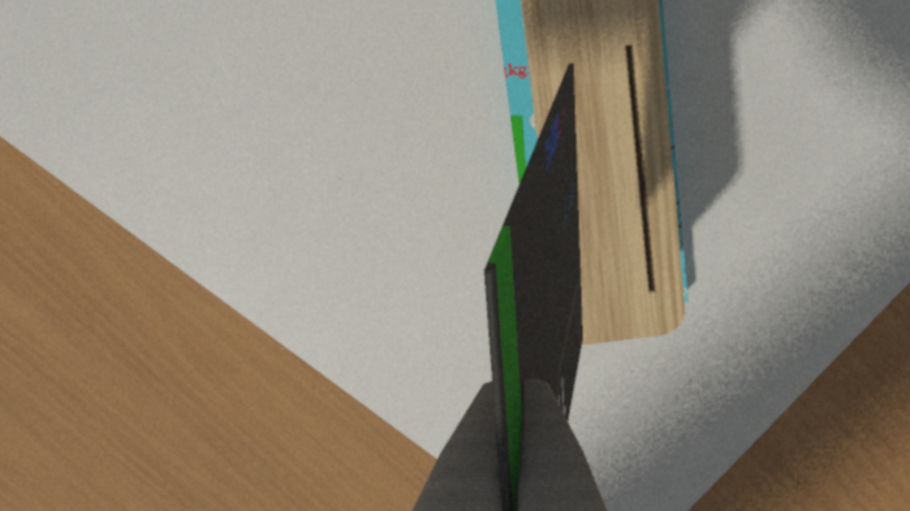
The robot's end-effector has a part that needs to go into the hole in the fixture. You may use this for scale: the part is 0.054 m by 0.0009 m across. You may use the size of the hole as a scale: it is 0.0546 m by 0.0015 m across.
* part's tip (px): [576, 208]
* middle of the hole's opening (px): [641, 172]
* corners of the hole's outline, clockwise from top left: [625, 49], [633, 48], [655, 287], [648, 288]
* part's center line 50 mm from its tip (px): [543, 338]
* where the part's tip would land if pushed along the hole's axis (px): [566, 170]
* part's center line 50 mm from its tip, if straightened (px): [598, 290]
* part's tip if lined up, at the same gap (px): [664, 209]
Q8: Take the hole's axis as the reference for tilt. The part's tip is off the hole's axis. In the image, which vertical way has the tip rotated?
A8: Up
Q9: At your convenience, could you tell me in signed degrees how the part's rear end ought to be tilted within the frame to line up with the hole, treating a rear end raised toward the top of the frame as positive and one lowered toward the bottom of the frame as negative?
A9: +8°
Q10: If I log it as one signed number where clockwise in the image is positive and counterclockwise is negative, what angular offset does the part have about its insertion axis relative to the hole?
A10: 5°
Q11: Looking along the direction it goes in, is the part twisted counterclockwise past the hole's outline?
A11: No.
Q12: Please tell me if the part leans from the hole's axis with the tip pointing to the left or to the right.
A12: right
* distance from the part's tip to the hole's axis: 16.2 mm
